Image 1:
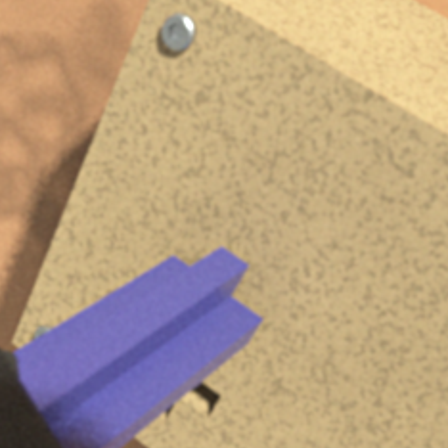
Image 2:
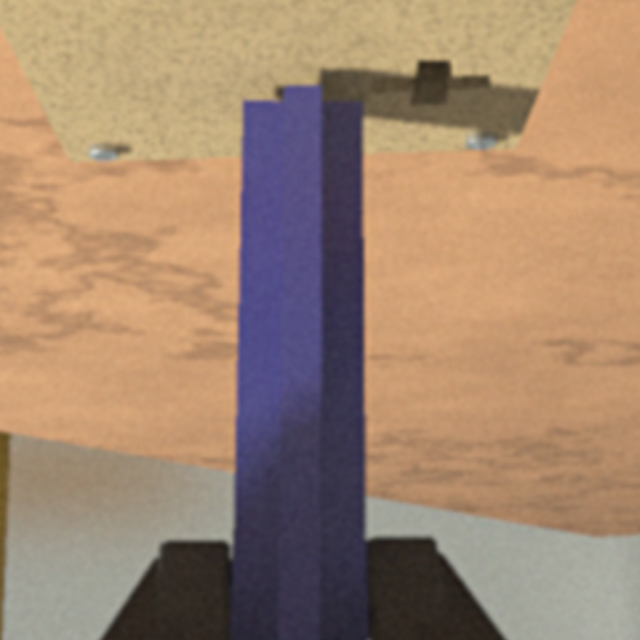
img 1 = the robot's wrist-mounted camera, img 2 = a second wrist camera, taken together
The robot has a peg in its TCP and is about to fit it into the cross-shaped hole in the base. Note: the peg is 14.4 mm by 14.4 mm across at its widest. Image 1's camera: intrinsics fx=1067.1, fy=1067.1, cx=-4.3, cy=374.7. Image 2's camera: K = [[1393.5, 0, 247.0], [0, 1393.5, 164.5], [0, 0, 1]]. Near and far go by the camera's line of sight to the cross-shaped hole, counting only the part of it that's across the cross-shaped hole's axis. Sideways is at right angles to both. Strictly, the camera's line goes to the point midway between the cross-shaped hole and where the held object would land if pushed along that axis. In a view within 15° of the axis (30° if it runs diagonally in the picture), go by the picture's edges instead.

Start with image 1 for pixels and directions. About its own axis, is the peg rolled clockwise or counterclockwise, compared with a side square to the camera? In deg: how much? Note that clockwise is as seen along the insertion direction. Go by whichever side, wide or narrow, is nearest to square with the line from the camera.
21° counterclockwise
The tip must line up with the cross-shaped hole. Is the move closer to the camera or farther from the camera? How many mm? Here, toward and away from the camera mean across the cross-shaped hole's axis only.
15 mm farther
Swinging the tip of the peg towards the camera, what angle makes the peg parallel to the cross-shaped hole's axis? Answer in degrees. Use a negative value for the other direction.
2
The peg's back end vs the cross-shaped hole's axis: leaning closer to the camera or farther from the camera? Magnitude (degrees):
2° closer
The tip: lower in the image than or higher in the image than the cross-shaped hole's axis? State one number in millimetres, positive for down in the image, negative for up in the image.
-5
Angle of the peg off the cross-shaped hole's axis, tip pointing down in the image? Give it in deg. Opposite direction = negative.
1
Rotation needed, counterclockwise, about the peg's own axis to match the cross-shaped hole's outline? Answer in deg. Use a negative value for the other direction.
1
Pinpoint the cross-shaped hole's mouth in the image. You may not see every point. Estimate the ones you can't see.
(172, 376)
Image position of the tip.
(210, 299)
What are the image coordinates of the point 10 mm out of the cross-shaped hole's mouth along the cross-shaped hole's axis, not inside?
(136, 405)
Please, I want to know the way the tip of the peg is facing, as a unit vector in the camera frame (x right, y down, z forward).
[0.60, -0.37, 0.71]
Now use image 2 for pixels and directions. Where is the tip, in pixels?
(302, 107)
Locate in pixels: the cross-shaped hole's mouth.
(432, 83)
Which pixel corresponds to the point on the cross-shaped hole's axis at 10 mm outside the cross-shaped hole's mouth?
(437, 161)
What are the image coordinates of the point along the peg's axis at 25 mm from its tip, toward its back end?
(301, 310)
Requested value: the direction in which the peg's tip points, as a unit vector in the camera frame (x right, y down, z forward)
[0.02, -0.95, 0.32]
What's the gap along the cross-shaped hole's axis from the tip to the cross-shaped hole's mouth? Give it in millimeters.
3 mm
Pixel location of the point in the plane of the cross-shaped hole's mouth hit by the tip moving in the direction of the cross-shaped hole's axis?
(302, 87)
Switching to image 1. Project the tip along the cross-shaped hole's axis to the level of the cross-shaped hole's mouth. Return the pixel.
(219, 292)
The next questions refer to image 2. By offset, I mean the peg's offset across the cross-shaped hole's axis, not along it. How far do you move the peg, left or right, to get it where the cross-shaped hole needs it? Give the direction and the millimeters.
16 mm right
